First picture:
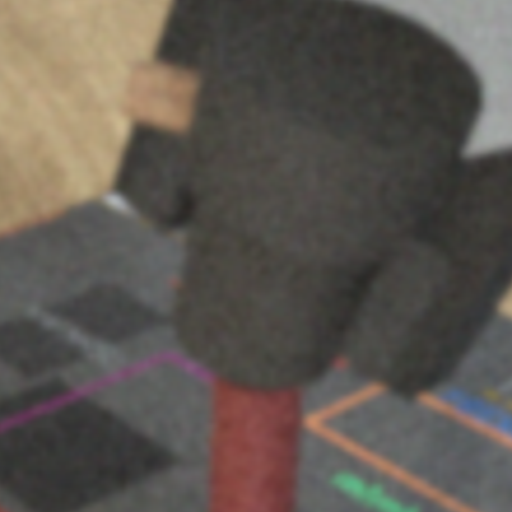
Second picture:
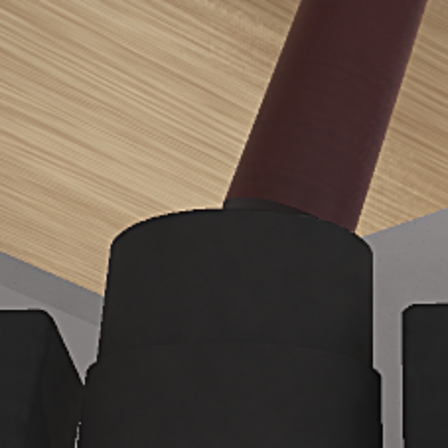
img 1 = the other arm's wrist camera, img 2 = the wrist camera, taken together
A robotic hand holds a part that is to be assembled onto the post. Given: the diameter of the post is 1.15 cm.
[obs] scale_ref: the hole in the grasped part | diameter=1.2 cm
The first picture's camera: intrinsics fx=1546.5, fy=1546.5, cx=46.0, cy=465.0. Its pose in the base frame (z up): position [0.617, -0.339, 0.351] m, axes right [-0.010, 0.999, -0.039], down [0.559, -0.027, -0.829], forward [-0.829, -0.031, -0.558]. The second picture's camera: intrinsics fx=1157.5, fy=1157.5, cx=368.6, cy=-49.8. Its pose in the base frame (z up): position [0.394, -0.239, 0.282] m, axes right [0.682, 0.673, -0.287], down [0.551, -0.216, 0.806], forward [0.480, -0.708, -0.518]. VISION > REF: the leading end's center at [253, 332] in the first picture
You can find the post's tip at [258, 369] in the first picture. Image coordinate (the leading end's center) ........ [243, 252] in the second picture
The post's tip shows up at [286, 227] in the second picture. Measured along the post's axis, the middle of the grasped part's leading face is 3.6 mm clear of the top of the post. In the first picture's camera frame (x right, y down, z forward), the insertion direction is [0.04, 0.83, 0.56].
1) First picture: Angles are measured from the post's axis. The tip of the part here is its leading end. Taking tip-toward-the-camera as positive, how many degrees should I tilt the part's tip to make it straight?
10 degrees
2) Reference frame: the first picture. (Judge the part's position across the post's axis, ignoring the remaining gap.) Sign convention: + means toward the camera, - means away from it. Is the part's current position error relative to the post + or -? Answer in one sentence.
The error is -.
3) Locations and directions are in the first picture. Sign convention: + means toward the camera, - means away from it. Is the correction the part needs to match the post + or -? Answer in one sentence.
The correction is +.
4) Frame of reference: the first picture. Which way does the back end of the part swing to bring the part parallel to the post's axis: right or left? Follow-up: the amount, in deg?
13 degrees left
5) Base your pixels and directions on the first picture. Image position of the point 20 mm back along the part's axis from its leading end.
[298, 204]
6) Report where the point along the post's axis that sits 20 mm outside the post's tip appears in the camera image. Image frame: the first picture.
[264, 222]
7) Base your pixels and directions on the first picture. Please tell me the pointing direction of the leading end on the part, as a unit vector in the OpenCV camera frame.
[-0.16, 0.69, 0.71]
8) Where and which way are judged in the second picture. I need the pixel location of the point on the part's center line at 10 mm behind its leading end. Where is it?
[235, 378]
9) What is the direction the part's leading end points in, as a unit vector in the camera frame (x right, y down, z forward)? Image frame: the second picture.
[0.00, -0.84, 0.54]
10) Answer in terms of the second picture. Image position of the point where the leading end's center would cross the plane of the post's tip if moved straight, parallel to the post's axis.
[257, 212]
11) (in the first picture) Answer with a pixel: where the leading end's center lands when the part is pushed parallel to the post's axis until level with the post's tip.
[252, 357]
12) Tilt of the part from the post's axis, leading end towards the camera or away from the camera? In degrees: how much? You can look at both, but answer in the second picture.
3 degrees away
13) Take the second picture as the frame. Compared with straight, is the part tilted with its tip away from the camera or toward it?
It's tilted with its tip away from the camera.
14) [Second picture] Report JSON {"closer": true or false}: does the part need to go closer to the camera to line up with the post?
{"closer": false}
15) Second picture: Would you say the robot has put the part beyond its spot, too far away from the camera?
No
